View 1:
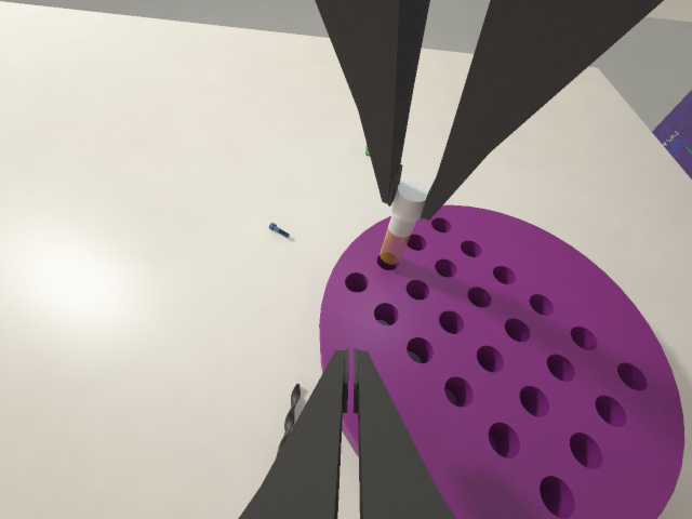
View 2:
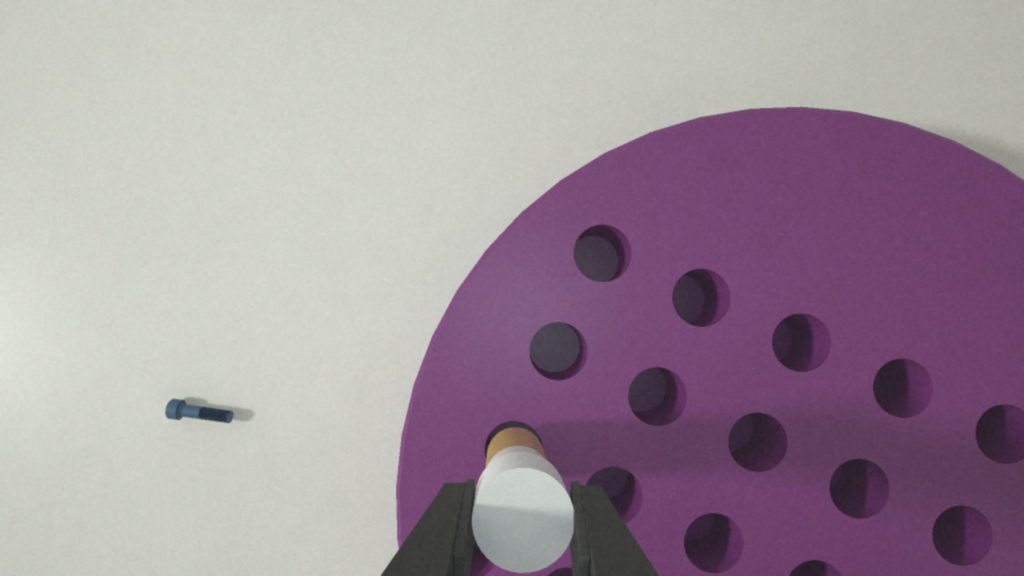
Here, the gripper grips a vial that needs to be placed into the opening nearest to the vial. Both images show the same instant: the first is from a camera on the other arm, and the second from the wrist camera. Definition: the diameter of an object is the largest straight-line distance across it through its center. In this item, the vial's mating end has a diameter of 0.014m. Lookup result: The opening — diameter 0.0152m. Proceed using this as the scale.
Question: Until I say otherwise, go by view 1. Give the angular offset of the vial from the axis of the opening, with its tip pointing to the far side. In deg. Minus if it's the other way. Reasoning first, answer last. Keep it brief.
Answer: Tip at [390, 256]
50 mm back along its center line: [410, 201]
If it were straight, that would be at [406, 201]
The difference has a component of 1.2 px to the far side
At about 1.27 px/mm, that's 1.2 / 1.27 = 0.9 mm
Its tail end leans asin(0.9 / 50) = 1° that way, so its tip points to the near side
So: -1
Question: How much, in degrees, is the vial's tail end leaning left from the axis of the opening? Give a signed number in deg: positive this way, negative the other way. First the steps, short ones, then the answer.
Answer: Tip at [390, 256]
50 mm back along its center line: [410, 201]
If it were straight, that would be at [406, 201]
The difference has a component of 4.0 px right
At about 1.88 px/mm, that's 4.0 / 1.88 = 2.1 mm
Its tail end leans asin(2.1 / 50) = 2° that way, so its tip points left
So: -2
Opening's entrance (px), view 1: [387, 261]
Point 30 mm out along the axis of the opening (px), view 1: [396, 232]
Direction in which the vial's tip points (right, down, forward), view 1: [-0.10, 0.58, 0.81]
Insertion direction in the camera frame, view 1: [-0.05, 0.58, 0.81]
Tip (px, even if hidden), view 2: [515, 455]
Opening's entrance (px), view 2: [513, 450]
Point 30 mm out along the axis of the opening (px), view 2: [511, 478]
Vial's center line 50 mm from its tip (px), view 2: [521, 508]
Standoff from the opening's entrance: 5.9 mm
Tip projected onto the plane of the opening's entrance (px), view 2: [515, 450]
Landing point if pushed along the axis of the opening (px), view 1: [388, 261]
